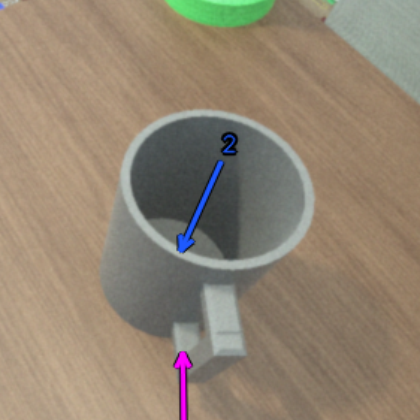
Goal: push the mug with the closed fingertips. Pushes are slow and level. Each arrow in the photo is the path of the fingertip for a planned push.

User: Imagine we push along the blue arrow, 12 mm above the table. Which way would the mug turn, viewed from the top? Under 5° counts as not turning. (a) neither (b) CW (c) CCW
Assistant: a

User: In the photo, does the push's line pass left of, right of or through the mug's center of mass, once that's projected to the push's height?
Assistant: Through it

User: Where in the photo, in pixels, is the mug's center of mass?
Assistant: (184, 254)

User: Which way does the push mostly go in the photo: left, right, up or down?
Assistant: down

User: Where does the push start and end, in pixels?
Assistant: From (220, 162) to (181, 249)
